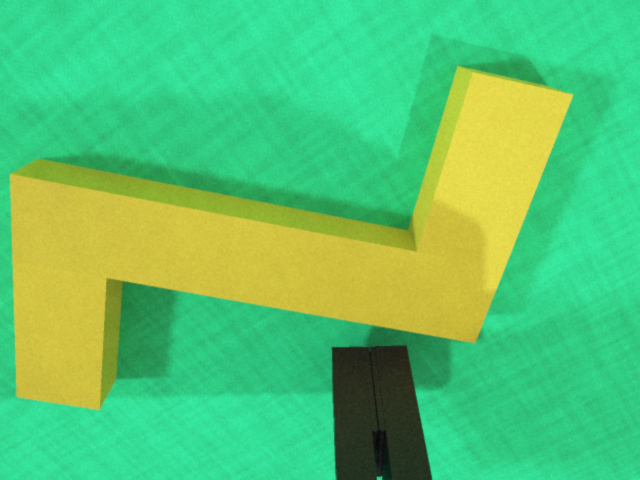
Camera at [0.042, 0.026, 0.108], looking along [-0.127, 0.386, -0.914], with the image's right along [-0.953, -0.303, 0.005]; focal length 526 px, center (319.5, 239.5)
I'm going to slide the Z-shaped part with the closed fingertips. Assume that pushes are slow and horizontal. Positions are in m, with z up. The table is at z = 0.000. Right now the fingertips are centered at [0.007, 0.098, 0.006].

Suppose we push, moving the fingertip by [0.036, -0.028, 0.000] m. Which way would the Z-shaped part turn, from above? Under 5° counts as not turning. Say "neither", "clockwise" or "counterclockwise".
counterclockwise

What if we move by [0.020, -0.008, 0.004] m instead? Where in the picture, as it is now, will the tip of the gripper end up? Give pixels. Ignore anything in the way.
[294, 332]

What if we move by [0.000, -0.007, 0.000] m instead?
[377, 348]

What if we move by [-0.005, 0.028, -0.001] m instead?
[348, 455]

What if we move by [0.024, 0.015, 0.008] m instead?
[252, 415]
